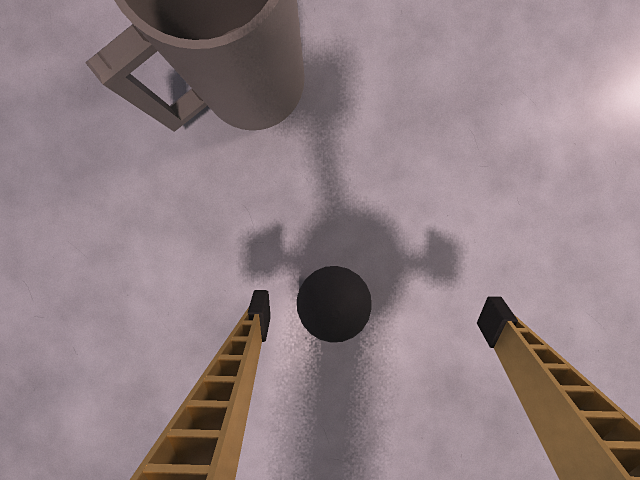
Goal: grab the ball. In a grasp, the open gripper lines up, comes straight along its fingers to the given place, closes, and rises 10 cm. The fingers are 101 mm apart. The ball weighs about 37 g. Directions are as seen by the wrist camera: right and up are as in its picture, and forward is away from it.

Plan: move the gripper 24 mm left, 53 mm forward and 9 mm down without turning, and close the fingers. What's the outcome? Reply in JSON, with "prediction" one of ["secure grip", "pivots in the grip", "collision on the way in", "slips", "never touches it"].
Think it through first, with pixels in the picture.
Open fingertips: (246, 301) and (401, 305)
Their height above the table: 26 mm
Way in: clear.
The fingers overlap it by 23 mm from their tips.
Width at the pads: 48 mm
Once gripped, the pads press on it about 15° from head-on.
Weight: about 37 g
Center of mass: (333, 303)
The pads can hold that.
Answer: {"prediction": "secure grip"}
